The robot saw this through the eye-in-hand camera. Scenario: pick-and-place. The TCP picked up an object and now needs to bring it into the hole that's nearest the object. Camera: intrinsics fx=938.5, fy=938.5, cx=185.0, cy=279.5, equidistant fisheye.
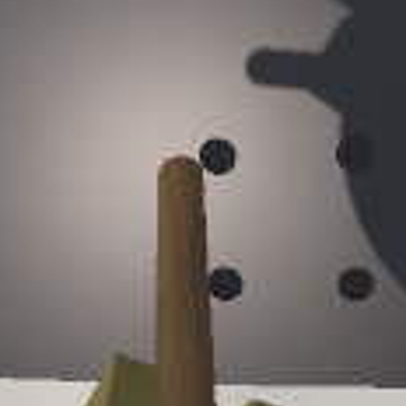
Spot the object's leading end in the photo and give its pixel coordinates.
(180, 175)
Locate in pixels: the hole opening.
(218, 156)
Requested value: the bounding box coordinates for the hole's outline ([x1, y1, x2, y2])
[199, 137, 237, 174]
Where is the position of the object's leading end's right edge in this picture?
(203, 174)
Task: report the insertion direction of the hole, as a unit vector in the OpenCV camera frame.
[0.17, -0.36, 0.91]
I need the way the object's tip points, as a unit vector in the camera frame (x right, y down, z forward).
[-0.01, -0.62, 0.79]
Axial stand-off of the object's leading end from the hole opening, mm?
35.9 mm
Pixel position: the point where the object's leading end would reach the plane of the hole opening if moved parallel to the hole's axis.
(217, 121)
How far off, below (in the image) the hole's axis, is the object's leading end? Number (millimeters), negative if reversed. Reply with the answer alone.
-6.3
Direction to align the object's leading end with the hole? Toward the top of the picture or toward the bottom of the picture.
down
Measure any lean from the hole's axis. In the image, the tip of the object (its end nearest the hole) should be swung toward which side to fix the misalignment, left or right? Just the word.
right
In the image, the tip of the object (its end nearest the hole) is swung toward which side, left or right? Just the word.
left
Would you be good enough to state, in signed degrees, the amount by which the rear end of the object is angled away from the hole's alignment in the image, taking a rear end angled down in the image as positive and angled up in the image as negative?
+16°
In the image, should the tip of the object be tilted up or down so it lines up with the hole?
down
